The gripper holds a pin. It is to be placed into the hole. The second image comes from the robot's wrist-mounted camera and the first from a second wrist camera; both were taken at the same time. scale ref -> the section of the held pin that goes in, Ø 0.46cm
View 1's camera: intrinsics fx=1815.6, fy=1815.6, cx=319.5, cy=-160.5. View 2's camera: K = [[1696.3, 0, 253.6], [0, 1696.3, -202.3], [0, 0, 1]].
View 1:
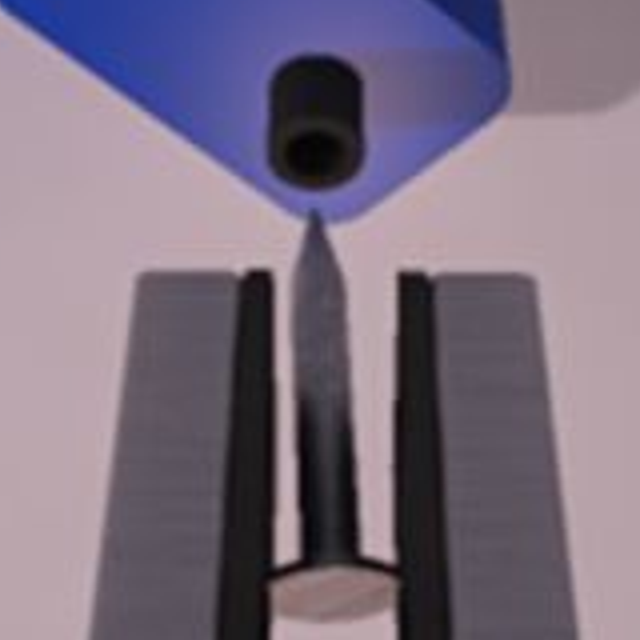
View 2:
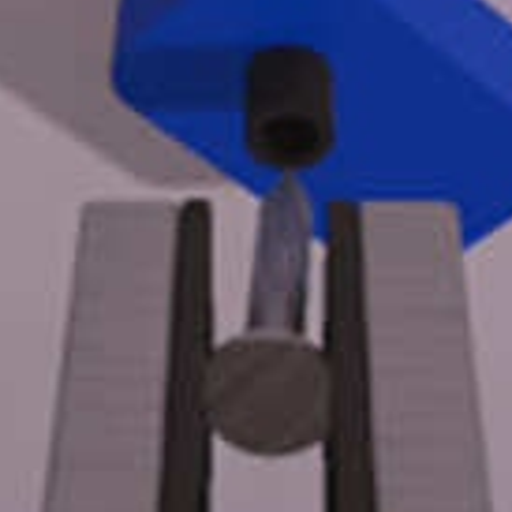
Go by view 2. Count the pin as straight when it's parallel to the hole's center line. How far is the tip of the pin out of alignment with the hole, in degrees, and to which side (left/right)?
2.9 degrees, right
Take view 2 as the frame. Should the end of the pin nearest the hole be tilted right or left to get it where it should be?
left
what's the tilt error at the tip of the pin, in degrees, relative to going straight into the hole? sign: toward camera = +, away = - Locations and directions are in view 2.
-14.6°
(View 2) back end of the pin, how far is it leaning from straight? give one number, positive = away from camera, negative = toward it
-14.6°
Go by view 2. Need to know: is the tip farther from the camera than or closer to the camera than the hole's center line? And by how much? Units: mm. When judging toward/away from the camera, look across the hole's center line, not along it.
closer, 1.1 mm
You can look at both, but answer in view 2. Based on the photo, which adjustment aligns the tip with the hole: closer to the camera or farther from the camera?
farther
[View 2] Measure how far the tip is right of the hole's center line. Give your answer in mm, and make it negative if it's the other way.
0.1
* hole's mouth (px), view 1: (315, 154)
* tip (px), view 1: (314, 210)
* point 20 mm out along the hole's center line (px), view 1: (311, 335)
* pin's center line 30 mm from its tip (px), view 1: (331, 575)
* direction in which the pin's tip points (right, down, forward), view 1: [-0.04, -0.73, 0.68]
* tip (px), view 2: (289, 171)
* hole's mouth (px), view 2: (288, 137)
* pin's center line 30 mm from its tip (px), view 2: (270, 384)
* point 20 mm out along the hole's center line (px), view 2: (289, 308)
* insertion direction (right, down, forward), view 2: [0.01, -0.54, 0.84]
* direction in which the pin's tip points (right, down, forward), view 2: [0.07, -0.31, 0.95]
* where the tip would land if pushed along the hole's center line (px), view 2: (289, 128)
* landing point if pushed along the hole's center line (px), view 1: (315, 164)
